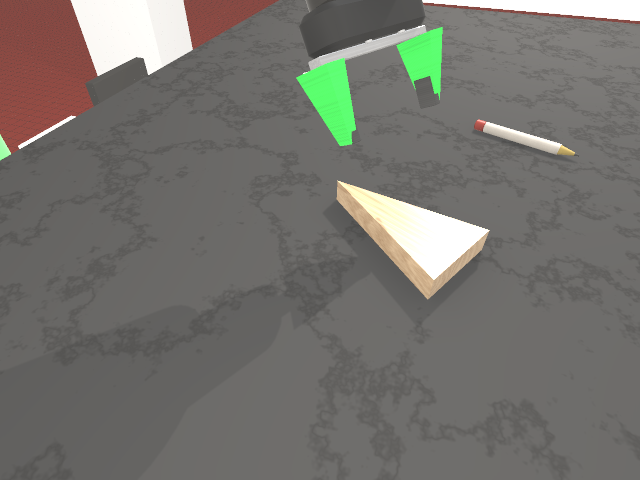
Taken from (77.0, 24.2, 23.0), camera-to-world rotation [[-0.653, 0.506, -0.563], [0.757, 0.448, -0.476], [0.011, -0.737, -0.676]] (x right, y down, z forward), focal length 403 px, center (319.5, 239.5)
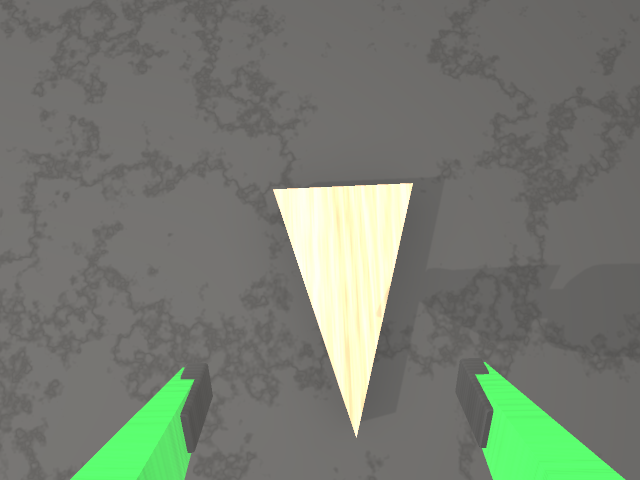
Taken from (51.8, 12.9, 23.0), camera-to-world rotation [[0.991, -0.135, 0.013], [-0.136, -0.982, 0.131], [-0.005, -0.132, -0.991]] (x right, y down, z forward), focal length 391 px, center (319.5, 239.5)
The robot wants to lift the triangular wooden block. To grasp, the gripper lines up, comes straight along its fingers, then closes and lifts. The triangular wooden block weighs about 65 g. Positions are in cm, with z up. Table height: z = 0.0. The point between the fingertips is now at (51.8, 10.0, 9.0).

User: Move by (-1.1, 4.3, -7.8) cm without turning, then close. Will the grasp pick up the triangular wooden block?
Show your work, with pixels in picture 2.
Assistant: Open fingertips: (222, 271) and (375, 269)
Their height above the table: 1.2 cm
Way in: a finger hits the triangular wooden block at (380, 293).
Answer: No

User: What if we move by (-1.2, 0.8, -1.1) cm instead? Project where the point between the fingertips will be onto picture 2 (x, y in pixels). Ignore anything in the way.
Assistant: (299, 354)

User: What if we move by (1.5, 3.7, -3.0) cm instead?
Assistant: (353, 271)

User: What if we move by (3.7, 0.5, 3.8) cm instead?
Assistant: (482, 371)

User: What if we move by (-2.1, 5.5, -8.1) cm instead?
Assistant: (278, 252)
